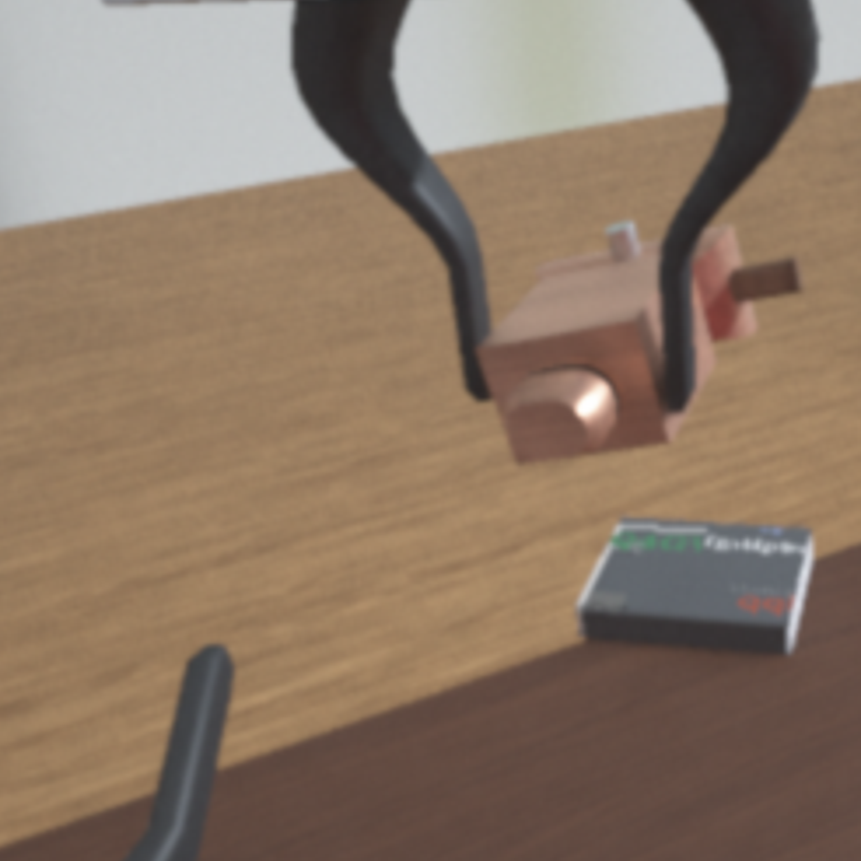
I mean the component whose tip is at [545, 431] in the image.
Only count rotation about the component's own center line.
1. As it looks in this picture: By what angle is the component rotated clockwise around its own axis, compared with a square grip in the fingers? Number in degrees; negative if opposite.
-13

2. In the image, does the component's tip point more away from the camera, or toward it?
Toward
